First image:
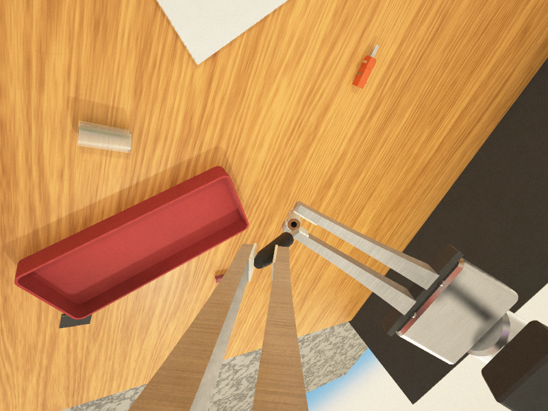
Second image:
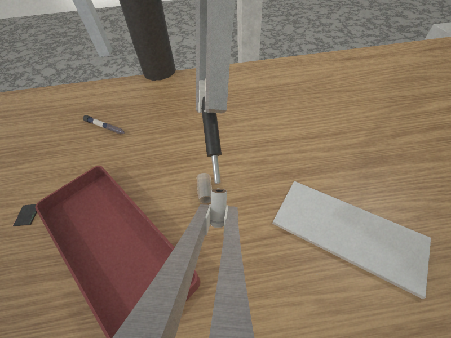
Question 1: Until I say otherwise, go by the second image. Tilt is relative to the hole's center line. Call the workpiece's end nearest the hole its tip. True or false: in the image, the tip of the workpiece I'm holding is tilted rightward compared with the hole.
True
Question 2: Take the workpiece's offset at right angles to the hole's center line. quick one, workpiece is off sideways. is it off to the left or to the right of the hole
to the left
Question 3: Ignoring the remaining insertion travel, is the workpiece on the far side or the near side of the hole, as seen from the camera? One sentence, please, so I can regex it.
It is on the near side.
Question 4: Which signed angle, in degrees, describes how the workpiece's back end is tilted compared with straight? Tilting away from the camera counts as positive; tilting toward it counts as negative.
+19.5°
